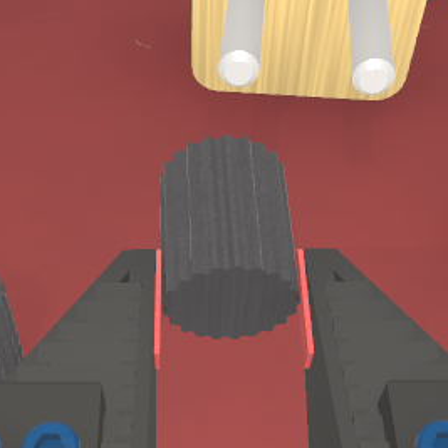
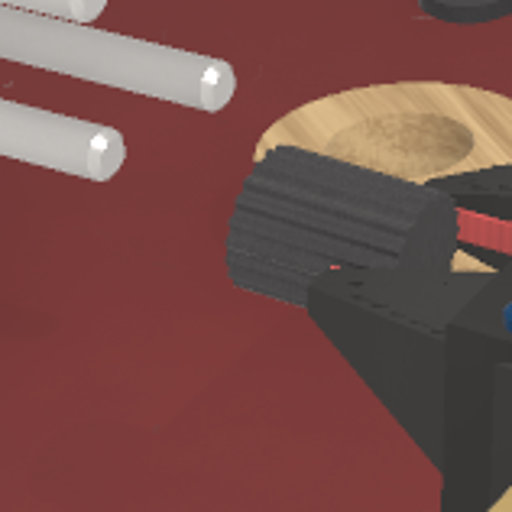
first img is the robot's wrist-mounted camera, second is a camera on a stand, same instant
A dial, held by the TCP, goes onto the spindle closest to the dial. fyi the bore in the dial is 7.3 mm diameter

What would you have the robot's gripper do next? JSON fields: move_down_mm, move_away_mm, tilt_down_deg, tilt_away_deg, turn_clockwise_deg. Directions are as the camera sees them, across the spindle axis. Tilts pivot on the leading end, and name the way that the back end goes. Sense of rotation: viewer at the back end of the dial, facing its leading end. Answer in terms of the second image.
{"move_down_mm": -2.3, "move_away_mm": -0.5, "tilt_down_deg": -2, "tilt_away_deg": -11, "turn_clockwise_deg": 0}
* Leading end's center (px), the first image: (222, 179)
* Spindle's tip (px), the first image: (238, 73)
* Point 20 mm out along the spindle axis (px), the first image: (230, 148)
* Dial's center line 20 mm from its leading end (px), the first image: (229, 288)
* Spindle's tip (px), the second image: (112, 156)
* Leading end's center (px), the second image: (263, 215)
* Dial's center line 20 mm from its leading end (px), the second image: (404, 259)
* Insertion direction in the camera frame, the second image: [-0.90, -0.18, 0.40]
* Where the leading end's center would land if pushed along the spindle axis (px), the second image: (109, 174)
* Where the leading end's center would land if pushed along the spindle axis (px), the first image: (232, 83)

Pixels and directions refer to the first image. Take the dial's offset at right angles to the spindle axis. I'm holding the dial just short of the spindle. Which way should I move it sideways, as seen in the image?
Right.

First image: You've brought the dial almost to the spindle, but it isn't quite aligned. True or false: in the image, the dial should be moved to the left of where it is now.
False
